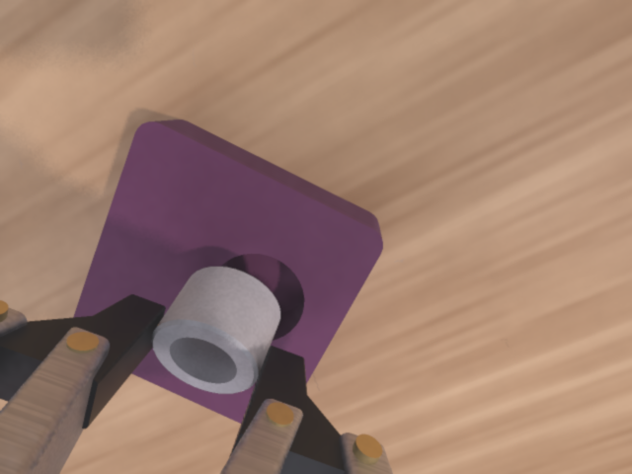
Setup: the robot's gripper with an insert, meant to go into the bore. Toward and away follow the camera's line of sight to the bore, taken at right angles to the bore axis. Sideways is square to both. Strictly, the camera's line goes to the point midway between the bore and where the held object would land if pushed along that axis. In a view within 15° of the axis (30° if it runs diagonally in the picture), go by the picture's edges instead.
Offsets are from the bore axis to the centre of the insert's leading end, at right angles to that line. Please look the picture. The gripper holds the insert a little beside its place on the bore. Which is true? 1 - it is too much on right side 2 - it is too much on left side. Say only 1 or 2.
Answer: 2
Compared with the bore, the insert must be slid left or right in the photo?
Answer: Right
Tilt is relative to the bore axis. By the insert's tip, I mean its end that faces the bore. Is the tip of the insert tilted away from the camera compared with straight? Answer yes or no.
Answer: no
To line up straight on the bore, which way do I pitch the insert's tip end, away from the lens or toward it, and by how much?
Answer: Away from the lens, 21.8°
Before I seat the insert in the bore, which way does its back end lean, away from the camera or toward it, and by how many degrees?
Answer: Away from the camera, by 21.8 degrees.
